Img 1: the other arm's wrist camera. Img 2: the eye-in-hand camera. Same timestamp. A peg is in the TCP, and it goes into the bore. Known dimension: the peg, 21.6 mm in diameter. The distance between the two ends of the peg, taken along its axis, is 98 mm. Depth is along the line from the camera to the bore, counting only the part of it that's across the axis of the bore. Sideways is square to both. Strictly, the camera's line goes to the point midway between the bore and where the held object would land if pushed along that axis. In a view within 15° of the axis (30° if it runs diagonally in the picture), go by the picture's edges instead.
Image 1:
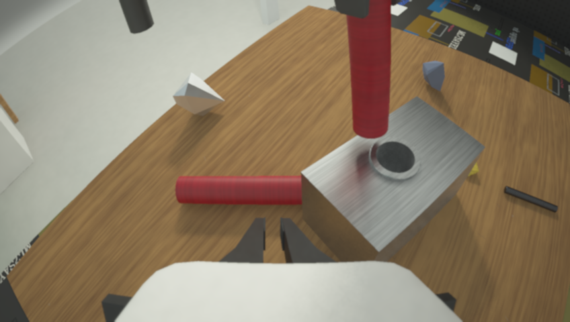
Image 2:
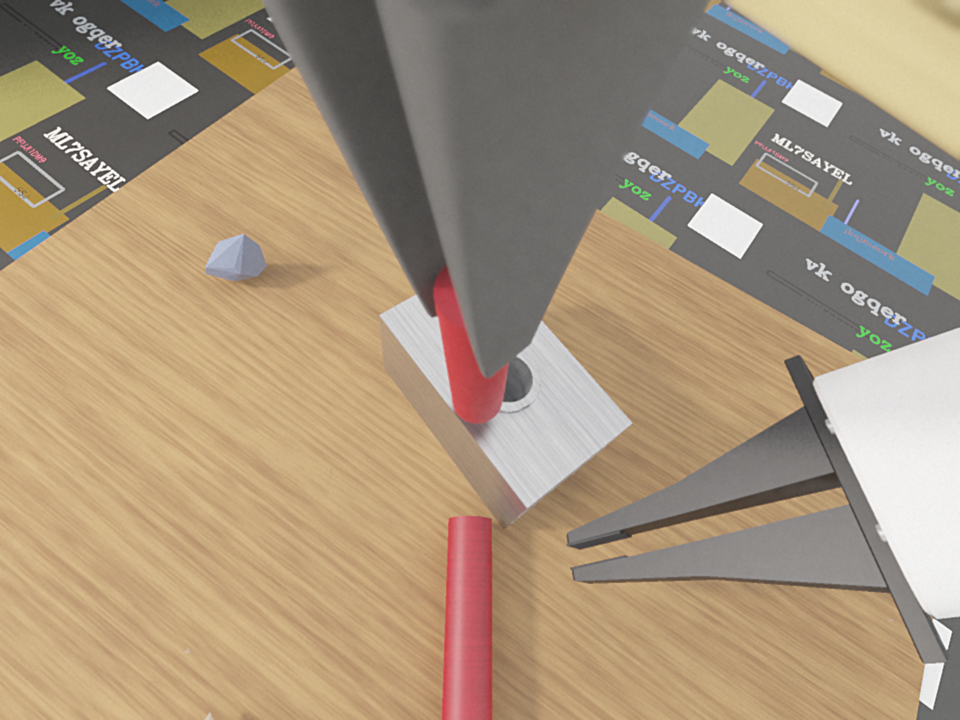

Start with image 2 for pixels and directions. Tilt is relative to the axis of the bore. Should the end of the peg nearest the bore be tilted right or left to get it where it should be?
left
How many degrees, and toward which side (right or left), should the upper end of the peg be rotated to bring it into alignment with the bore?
4.5° to the right
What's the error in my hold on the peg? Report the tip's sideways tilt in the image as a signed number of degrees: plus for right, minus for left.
4.5°
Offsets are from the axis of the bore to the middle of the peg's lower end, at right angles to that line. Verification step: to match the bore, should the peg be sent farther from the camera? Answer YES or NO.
YES
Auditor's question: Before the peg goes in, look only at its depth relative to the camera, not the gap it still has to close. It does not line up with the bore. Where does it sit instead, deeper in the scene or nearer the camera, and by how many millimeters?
Nearer the camera, 19.1 mm
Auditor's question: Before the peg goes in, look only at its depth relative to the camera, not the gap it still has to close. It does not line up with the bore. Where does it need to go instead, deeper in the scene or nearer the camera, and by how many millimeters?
Deeper in the scene, 19.1 mm
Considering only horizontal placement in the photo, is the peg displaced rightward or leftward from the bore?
It's displaced leftward.
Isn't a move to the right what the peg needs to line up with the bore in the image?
Yes
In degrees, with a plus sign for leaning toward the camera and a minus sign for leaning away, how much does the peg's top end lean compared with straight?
+8.0°
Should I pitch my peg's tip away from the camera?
No.
